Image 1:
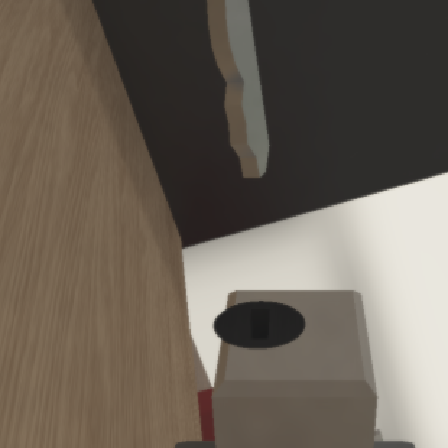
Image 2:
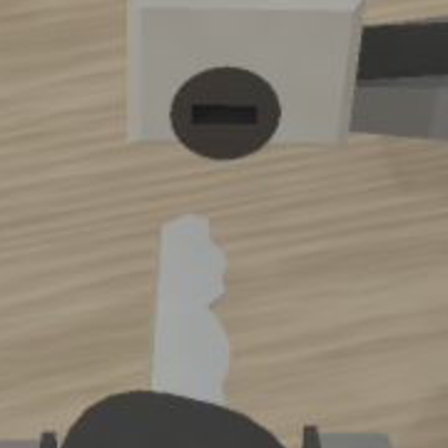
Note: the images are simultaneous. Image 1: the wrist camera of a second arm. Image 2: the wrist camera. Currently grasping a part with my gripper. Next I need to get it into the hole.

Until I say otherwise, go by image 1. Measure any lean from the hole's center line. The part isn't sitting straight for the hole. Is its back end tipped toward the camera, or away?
Away
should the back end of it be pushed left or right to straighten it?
right
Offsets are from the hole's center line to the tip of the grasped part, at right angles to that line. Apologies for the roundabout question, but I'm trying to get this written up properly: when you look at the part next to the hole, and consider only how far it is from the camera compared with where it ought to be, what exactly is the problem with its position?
It's too far from the camera
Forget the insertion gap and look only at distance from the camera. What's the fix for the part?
Move it toward the camera.
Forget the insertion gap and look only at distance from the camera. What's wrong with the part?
Too far from the camera.
